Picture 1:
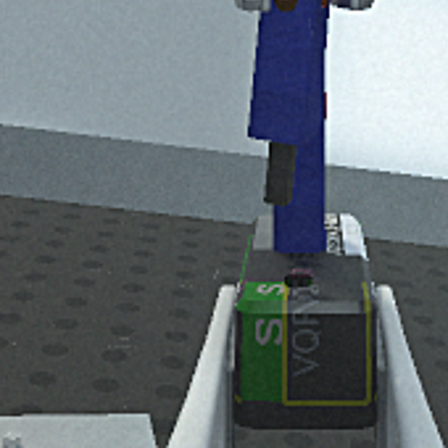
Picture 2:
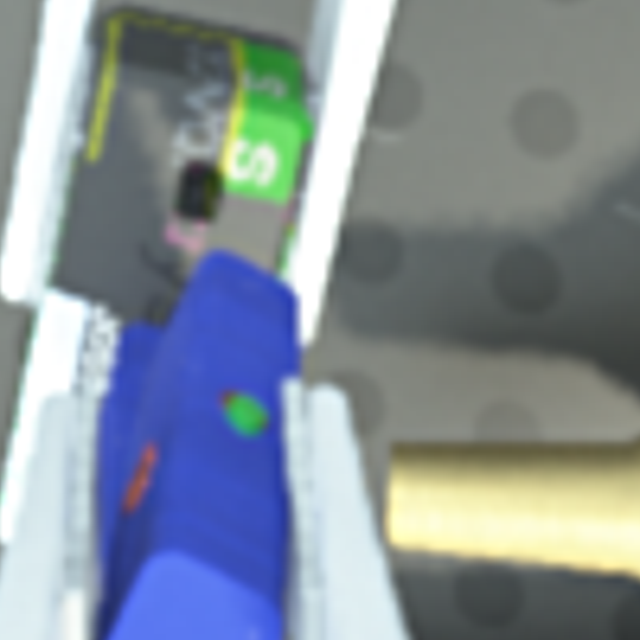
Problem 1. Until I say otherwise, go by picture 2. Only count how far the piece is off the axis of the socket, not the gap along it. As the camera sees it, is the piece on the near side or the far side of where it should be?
the far side

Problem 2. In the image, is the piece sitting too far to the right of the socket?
Yes

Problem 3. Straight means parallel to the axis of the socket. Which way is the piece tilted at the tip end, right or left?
Right

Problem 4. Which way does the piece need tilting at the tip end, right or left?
Left

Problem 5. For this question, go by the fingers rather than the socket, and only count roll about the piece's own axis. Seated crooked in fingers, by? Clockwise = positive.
+25.5°

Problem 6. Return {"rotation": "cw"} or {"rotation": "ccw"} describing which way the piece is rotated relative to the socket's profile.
{"rotation": "cw"}

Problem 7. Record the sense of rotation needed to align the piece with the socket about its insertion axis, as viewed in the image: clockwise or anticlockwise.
anticlockwise
